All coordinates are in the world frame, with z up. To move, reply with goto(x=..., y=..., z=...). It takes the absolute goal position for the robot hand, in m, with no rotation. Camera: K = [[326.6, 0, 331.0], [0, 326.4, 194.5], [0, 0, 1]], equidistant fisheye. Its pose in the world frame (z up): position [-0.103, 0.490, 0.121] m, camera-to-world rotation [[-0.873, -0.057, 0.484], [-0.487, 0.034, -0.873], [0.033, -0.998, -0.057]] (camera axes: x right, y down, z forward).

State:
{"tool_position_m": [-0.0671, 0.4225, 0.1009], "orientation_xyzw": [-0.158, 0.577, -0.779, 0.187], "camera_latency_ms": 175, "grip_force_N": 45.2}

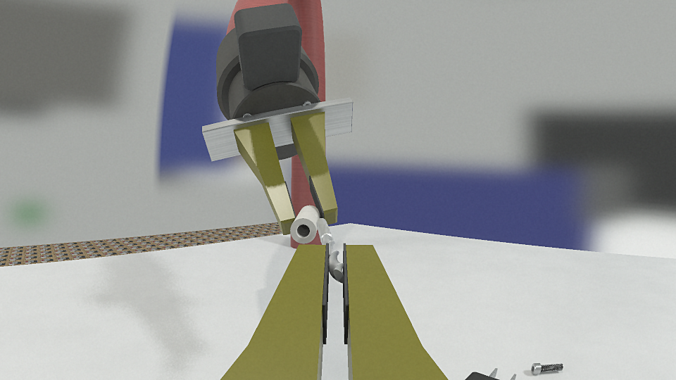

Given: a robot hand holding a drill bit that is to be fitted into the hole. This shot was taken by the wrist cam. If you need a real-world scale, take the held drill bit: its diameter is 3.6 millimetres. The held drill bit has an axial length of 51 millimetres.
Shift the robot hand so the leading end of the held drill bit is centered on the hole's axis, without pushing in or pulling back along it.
goto(x=-0.0613, y=0.4254, z=0.0973)
